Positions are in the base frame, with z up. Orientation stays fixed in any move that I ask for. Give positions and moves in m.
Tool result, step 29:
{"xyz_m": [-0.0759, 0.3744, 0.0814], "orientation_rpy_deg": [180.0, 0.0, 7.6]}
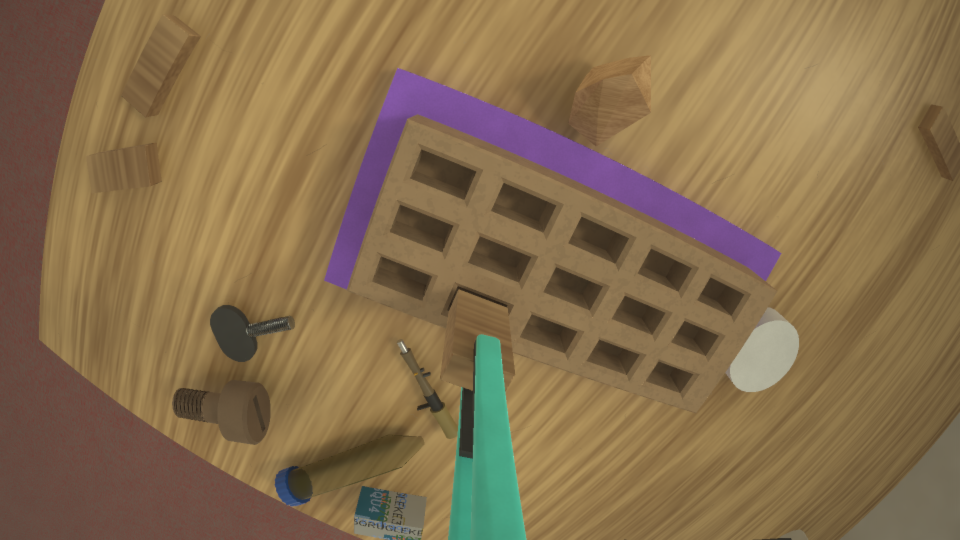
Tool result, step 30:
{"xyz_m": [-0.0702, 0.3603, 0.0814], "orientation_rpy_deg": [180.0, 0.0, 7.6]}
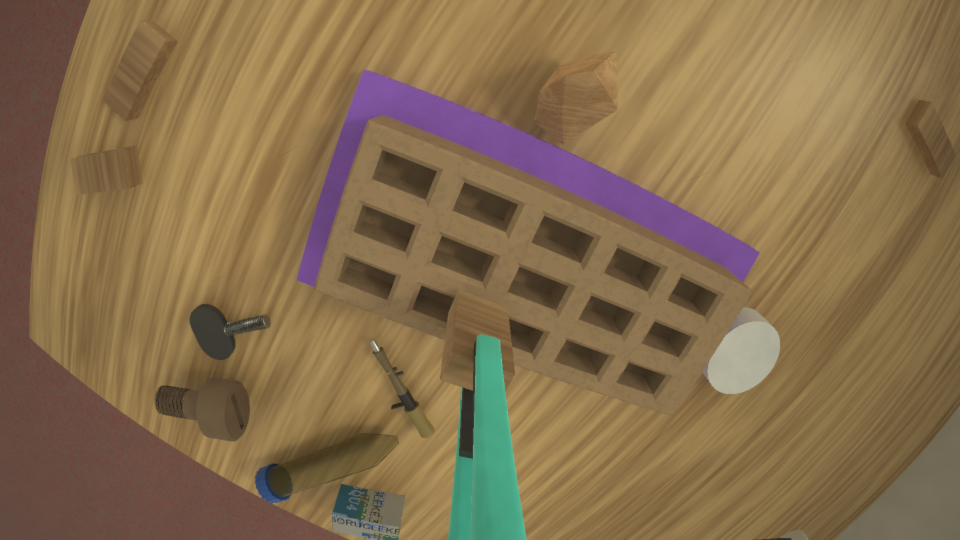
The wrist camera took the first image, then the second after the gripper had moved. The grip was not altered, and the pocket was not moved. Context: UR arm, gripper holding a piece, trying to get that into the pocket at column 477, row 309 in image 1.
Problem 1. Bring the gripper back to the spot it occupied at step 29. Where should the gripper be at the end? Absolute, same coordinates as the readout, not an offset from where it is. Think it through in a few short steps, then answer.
Now at [-0.0702, 0.3603, 0.0814]
Move by [-0.0057, 0.0141, 0.0000]
x: -0.0702 - 0.0057 = -0.0759
y: 0.3603 + 0.0141 = 0.3744
z: 0.0814 + 0.0000 = 0.0814
Answer: [-0.0759, 0.3744, 0.0814]
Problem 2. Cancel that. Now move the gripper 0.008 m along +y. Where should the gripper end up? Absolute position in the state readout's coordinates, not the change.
[-0.0702, 0.3683, 0.0814]
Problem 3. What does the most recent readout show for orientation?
[180.0, 0.0, 7.6]
